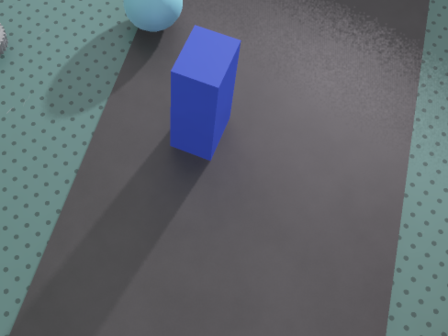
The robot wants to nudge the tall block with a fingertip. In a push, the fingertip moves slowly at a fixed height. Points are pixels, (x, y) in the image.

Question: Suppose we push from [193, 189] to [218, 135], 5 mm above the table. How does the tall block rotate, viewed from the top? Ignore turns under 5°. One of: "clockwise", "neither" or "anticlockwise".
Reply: anticlockwise

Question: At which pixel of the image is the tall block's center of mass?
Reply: [203, 96]
